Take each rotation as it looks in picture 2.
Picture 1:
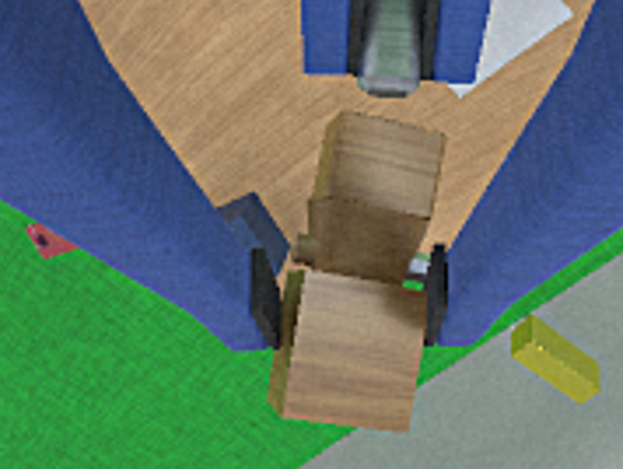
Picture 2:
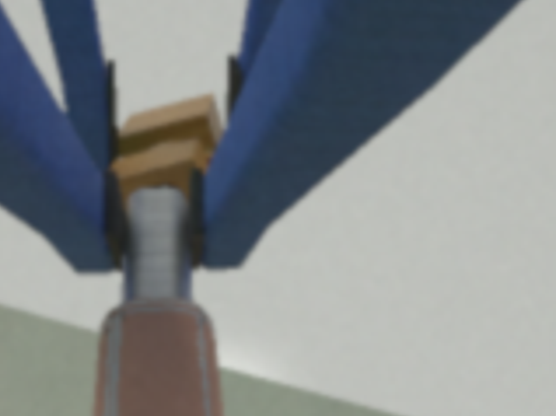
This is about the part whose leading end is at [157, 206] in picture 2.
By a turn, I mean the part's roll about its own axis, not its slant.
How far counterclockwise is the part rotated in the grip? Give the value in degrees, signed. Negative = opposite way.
14
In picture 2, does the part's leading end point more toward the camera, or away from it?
Toward
